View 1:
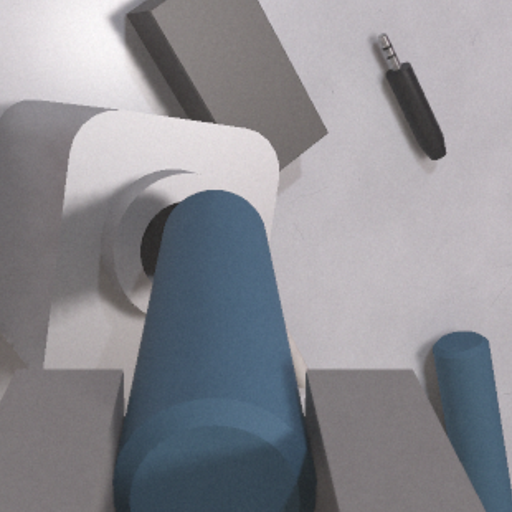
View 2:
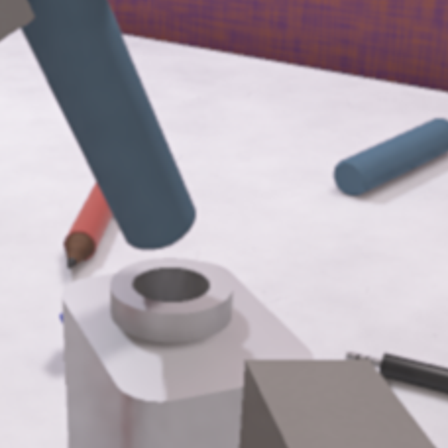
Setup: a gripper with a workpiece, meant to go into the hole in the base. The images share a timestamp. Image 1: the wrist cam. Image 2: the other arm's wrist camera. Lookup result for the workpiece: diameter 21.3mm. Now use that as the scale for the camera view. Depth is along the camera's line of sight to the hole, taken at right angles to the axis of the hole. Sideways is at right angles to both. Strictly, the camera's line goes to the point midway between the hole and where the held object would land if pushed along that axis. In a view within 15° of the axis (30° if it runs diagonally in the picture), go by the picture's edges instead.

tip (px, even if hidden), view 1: [214, 237]
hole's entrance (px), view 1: [185, 248]
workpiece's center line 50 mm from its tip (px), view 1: [214, 328]
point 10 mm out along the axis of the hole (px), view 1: [204, 257]
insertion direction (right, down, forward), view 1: [-0.43, -0.18, 0.89]
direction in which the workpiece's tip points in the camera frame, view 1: [0.00, -0.29, 0.96]
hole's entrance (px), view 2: [171, 284]
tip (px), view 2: [161, 227]
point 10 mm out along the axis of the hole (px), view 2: [171, 251]
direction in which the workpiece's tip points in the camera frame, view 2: [0.40, 0.71, 0.58]
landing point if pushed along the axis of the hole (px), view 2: [161, 276]
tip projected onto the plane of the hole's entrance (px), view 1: [185, 226]
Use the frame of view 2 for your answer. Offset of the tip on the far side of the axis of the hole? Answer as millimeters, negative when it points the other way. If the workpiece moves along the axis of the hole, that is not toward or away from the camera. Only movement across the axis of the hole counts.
4.4
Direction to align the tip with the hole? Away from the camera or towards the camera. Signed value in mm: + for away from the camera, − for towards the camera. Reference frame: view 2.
-4.4
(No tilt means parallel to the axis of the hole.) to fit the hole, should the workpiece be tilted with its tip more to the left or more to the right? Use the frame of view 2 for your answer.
left
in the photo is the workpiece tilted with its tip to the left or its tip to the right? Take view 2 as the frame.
right
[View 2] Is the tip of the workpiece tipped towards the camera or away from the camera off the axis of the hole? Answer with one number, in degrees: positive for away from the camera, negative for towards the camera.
18
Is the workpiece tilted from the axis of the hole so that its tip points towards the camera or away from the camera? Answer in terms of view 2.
away
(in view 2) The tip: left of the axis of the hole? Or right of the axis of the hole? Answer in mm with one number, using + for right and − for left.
-2.6
